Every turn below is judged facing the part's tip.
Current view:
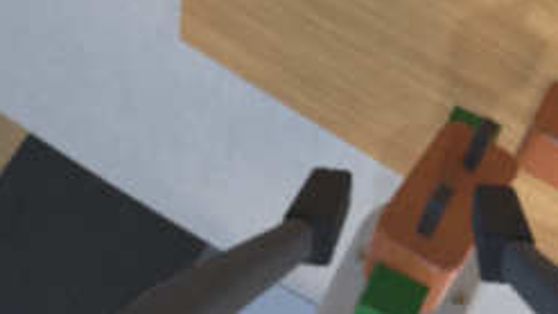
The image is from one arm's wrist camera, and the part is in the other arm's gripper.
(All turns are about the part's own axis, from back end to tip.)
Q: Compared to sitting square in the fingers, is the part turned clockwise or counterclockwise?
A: Clockwise
